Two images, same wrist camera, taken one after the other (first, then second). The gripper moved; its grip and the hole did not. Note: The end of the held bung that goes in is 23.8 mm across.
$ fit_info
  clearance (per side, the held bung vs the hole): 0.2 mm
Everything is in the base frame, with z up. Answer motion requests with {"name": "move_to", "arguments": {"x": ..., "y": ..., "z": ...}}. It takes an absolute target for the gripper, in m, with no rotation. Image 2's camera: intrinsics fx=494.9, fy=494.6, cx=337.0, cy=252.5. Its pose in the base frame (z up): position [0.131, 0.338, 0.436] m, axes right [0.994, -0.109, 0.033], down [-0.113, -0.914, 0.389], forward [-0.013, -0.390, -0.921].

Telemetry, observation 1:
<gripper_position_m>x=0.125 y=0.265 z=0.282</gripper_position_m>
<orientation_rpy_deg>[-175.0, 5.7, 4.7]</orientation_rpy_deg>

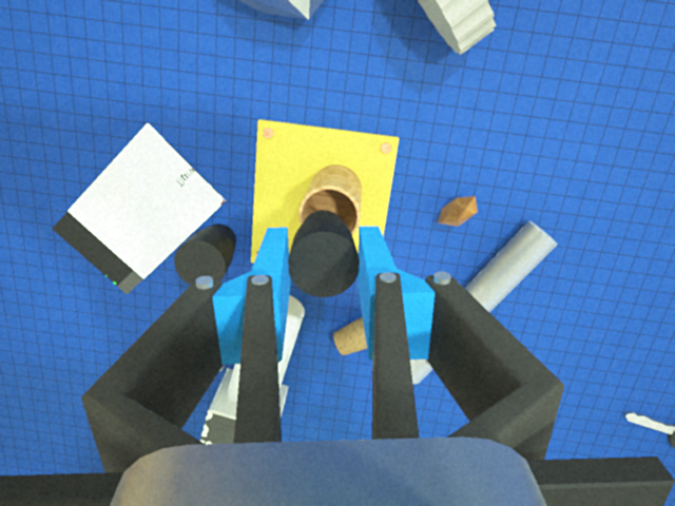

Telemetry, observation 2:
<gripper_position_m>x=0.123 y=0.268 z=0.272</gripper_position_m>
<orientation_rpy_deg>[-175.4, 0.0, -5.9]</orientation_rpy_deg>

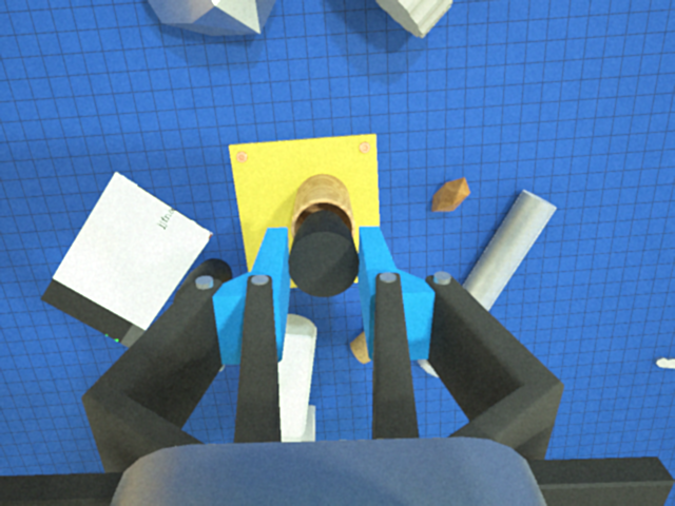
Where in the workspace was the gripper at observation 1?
x=0.125 y=0.265 z=0.282
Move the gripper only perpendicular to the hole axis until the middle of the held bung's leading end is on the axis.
{"name": "move_to", "arguments": {"x": 0.123, "y": 0.268, "z": 0.272}}
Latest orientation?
[-175.4, 0.0, -5.9]
